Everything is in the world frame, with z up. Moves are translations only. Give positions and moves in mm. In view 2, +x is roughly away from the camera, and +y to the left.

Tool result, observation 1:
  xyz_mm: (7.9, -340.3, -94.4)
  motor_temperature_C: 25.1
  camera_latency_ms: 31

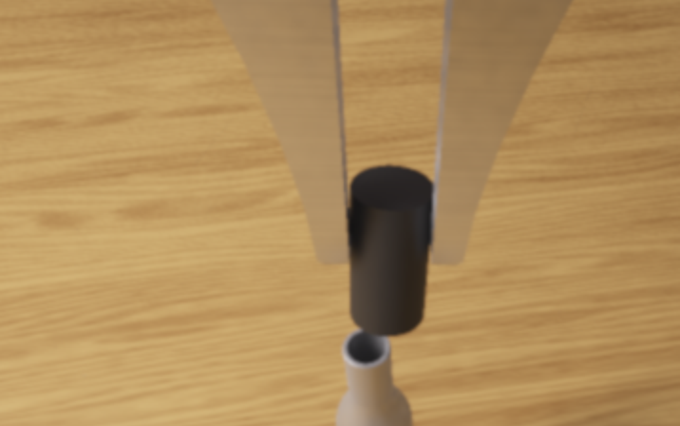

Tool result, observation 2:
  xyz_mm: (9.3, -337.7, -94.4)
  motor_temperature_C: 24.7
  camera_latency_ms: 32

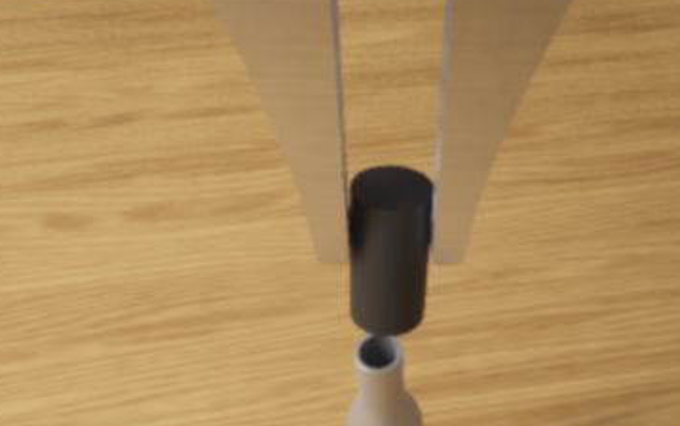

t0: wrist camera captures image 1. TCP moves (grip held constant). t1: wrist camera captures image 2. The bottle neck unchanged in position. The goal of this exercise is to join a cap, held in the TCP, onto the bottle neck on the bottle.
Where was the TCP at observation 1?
(7.9, -340.3, -94.4)

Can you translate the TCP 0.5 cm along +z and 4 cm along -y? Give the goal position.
(9.3, -377.7, -89.4)

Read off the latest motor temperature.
24.7 C

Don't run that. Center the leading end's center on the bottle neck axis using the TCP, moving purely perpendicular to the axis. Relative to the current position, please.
(2.0, 2.5, 0.0)
